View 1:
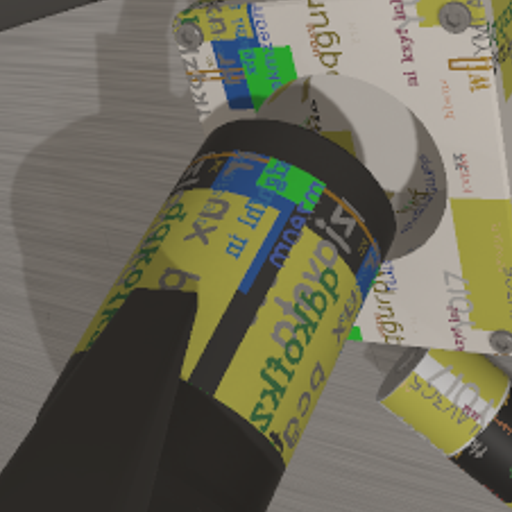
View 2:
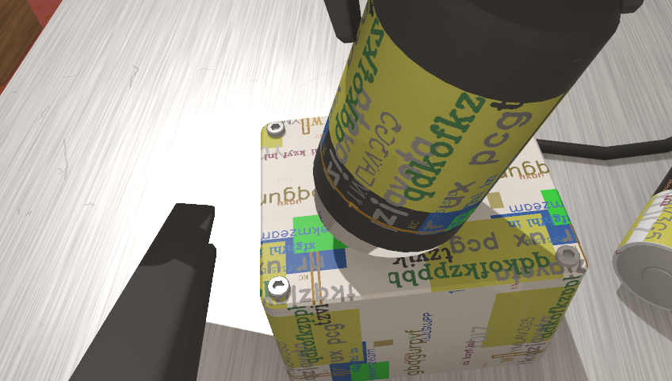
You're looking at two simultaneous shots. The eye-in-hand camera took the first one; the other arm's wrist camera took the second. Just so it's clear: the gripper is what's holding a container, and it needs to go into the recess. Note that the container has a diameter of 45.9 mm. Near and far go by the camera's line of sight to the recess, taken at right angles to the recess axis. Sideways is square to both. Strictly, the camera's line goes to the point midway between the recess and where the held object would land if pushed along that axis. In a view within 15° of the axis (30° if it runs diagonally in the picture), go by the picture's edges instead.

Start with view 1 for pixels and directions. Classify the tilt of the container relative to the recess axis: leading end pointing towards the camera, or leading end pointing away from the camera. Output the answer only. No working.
towards
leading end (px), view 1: x=300, y=188
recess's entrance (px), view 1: x=344, y=172
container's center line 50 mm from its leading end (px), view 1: x=194, y=383
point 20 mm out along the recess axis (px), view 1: x=305, y=219
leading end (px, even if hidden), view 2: x=389, y=185
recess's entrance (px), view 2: x=392, y=191
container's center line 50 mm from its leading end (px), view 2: x=462, y=51
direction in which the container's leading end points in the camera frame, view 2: [-0.24, 0.57, 0.79]
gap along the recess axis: 10.1 mm
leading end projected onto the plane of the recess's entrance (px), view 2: x=389, y=206
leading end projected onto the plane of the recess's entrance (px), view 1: x=320, y=166
